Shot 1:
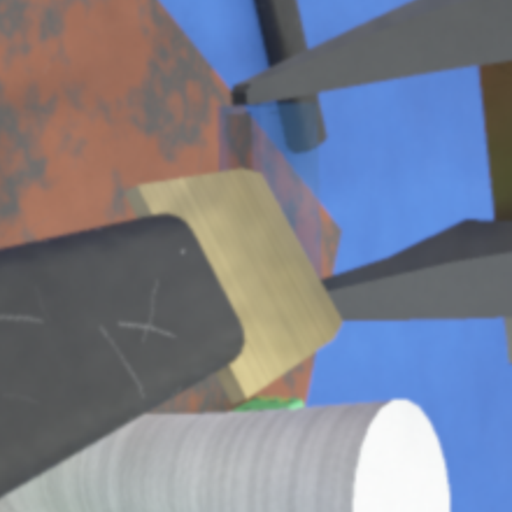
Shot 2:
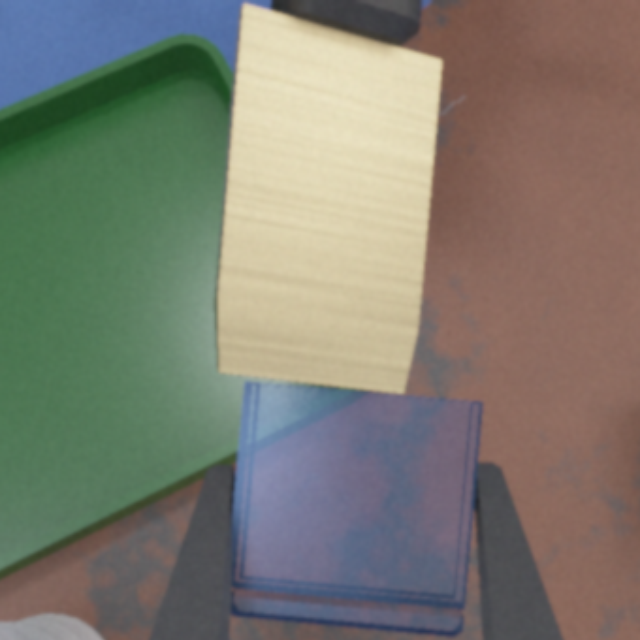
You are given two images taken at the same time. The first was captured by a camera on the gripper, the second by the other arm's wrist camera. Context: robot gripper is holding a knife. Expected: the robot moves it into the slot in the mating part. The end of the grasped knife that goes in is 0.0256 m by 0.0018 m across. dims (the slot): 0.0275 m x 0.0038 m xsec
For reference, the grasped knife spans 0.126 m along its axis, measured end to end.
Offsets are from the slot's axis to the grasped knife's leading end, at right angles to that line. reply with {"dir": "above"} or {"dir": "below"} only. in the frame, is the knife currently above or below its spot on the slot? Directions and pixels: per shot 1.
{"dir": "below"}
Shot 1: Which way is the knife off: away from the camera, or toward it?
toward
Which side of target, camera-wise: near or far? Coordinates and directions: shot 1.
Near.
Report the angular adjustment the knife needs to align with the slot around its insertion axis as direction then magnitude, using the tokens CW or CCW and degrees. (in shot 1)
CW 27
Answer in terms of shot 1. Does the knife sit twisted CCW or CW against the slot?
It sits twisted 27° CCW.
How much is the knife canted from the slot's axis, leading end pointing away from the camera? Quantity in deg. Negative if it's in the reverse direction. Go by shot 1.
0
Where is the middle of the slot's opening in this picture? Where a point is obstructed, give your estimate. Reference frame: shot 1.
(241, 207)
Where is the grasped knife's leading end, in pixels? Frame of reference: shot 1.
(298, 247)
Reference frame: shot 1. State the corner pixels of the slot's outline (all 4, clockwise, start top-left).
(225, 114), (251, 113), (257, 300), (232, 299)
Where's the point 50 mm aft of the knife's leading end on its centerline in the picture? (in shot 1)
(152, 304)
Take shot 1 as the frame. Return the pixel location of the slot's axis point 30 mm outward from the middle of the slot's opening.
(157, 228)
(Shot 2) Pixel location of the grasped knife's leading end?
(314, 383)
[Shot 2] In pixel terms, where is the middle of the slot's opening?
(364, 392)
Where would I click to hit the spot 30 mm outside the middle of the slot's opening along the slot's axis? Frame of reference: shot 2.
(385, 159)
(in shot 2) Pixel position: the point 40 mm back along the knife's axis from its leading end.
(343, 50)
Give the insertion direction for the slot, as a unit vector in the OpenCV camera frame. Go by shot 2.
[-0.09, 1.00, 0.01]
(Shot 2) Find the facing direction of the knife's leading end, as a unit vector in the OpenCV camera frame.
[-0.09, 1.00, 0.01]
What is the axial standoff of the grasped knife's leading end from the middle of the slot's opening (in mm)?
0.1 mm
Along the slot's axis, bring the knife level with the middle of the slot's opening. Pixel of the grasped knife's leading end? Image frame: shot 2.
(313, 384)
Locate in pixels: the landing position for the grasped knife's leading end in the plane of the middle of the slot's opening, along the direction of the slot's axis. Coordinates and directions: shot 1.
(298, 247)
